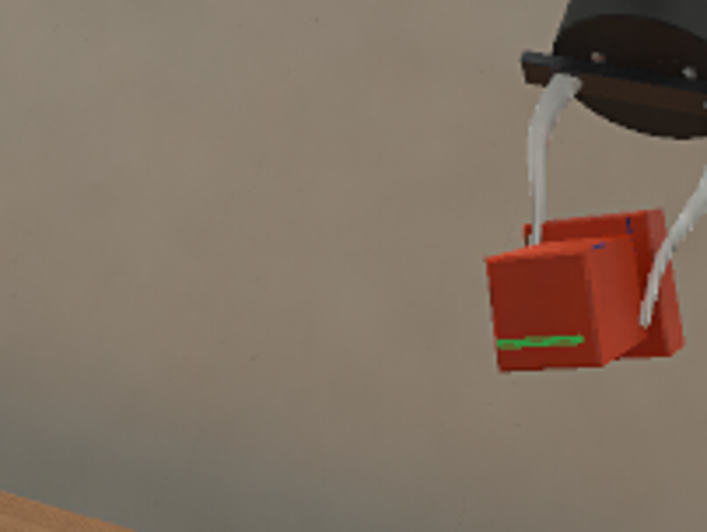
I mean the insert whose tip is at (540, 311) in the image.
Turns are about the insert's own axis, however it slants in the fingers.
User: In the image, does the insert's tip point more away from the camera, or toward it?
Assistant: Toward
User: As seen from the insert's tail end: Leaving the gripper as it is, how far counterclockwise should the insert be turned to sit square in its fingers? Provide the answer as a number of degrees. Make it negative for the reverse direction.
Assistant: 18
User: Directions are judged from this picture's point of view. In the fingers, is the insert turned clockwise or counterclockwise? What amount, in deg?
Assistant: Counterclockwise, 18 degrees
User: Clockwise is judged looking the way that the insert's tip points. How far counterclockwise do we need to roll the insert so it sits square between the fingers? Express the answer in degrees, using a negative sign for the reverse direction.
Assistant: 18
